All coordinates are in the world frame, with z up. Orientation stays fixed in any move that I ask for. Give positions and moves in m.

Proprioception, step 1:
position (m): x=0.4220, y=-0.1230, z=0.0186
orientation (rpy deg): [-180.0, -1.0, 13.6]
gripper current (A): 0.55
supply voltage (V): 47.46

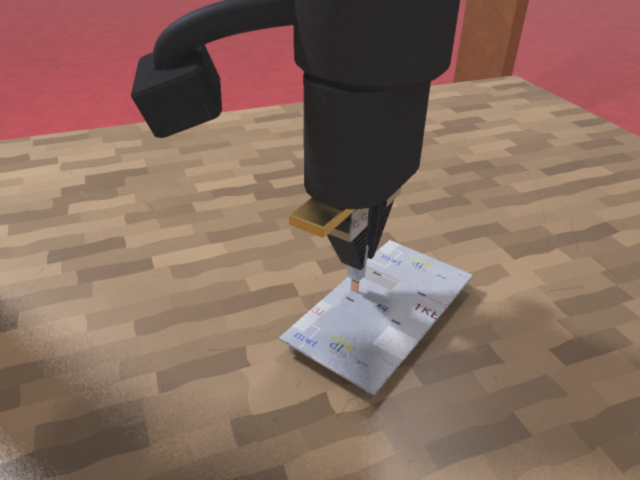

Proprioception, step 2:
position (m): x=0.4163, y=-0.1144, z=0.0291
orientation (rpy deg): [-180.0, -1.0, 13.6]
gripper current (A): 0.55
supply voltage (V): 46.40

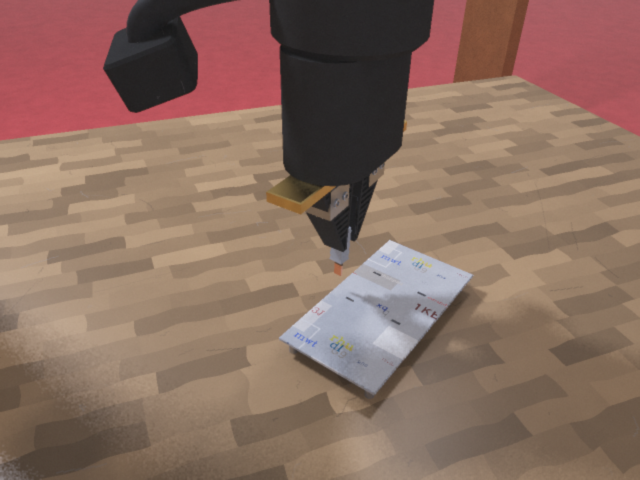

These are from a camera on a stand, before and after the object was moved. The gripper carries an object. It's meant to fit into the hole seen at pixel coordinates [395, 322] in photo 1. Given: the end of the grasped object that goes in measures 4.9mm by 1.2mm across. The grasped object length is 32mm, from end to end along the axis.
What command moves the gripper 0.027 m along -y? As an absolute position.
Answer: x=0.4163, y=-0.1414, z=0.0291
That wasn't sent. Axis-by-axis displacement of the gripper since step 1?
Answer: x=-0.0057, y=0.0086, z=0.0105
